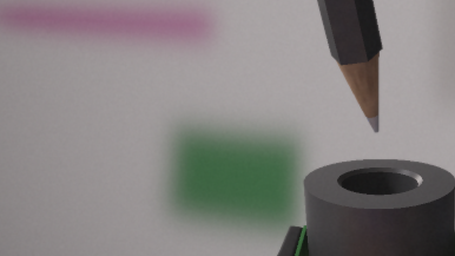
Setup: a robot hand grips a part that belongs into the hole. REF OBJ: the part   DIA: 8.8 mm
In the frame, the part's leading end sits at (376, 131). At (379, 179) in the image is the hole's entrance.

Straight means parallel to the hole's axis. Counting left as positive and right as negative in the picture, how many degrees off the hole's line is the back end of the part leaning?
11°

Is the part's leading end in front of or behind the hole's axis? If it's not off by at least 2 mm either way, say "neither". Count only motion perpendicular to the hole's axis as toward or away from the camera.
in front

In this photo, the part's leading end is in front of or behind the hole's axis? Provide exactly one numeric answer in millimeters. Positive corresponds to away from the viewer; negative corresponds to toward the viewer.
-9.3

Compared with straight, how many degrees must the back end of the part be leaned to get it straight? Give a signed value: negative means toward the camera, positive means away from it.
+26°

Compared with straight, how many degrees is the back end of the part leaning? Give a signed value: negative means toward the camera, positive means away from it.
-26°

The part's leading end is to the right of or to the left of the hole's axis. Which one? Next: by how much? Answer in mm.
left, 0.5 mm

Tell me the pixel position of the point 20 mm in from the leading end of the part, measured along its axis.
(352, 34)

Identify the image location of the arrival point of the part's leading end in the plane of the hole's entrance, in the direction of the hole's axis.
(377, 195)
